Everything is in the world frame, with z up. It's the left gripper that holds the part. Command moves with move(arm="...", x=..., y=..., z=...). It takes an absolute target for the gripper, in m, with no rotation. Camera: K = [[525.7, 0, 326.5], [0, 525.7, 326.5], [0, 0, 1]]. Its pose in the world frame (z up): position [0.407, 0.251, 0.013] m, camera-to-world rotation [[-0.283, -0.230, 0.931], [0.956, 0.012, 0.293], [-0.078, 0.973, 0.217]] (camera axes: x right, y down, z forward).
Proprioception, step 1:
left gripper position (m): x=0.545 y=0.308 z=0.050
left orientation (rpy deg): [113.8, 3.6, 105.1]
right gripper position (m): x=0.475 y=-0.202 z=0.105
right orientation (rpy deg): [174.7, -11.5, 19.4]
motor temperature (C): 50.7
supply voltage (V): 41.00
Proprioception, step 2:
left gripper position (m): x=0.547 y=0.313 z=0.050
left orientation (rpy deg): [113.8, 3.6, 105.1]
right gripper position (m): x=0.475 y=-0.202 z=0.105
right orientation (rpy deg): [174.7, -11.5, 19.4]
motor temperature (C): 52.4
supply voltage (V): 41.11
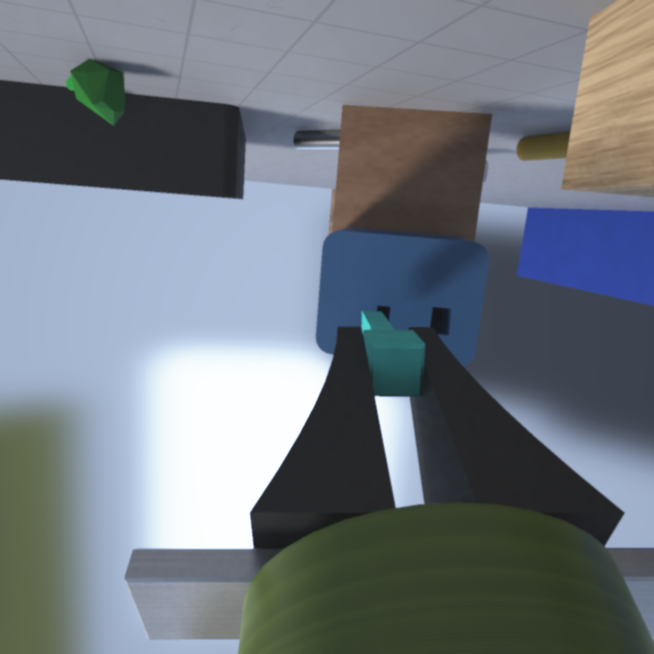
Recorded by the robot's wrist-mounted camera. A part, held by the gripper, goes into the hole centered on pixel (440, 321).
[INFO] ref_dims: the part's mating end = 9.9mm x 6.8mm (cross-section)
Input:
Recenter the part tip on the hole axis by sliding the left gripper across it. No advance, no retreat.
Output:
move(arm="left", x=0.537, y=0.336, z=0.048)
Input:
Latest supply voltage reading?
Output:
41.11 V
